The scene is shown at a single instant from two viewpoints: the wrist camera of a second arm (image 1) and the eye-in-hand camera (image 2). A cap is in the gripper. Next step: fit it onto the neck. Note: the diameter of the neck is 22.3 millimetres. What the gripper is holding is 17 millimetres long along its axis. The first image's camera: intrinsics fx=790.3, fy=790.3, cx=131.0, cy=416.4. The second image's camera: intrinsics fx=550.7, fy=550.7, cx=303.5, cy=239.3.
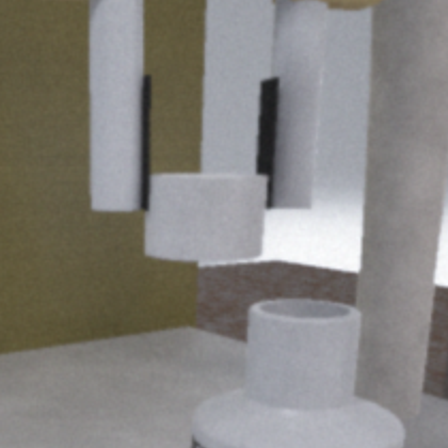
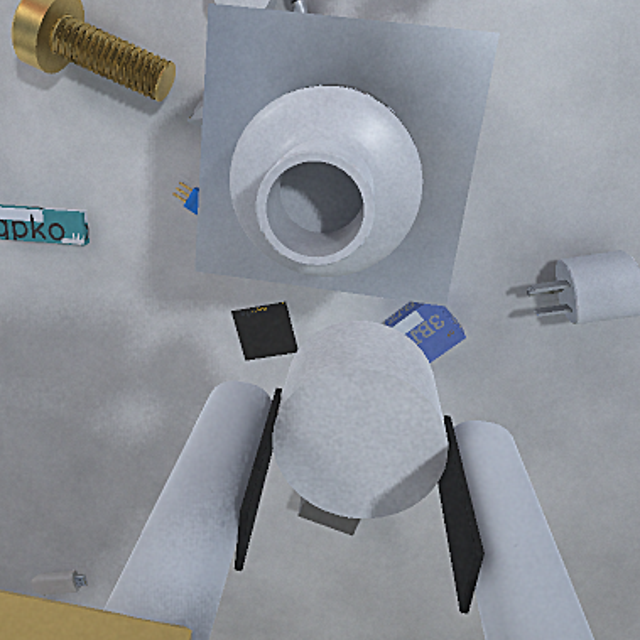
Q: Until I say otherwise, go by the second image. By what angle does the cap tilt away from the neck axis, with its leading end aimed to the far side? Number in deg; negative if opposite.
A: 0
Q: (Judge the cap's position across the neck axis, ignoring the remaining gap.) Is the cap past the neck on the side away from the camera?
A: Yes
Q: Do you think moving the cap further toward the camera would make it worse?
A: No
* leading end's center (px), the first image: (203, 253)
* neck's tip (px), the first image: (304, 309)
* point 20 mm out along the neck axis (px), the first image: (312, 207)
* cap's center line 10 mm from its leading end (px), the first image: (205, 209)
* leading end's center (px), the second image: (360, 387)
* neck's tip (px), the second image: (314, 210)
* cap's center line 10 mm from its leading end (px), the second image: (359, 418)
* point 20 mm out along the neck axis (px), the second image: (302, 240)
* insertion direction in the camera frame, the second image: [0.11, -0.28, 0.95]
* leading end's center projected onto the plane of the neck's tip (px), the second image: (360, 367)
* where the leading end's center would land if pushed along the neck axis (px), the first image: (202, 286)
